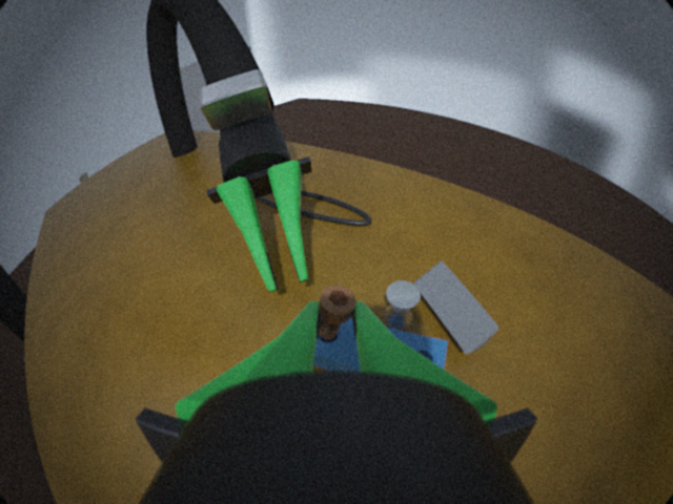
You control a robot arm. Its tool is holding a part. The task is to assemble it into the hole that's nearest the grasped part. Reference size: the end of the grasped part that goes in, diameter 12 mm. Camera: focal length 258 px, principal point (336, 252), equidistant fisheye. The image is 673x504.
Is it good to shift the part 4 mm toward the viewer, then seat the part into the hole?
Not yet. That move goes the wrong way. Swing the part's top 13° to the left and 3° away from the viewer, pivoting on its lower end. Move the part 4 mm away from the viewer. Then slide it straight in.

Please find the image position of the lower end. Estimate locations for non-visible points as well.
(327, 331)

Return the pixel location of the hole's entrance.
(328, 333)

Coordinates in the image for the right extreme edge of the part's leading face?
(336, 330)

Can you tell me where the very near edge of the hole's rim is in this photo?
(329, 341)

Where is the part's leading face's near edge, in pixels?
(329, 339)

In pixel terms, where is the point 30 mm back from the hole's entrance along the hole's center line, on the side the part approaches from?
(324, 309)

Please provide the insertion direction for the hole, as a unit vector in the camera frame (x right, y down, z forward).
[0.06, 0.71, 0.70]

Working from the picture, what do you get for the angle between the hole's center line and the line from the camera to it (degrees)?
28

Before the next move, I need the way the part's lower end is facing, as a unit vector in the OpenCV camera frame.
[-0.18, 0.70, 0.70]

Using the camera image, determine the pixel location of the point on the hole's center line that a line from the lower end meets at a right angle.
(327, 326)

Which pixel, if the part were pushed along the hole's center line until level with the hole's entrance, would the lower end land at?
(328, 338)

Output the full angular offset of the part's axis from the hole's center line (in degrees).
13
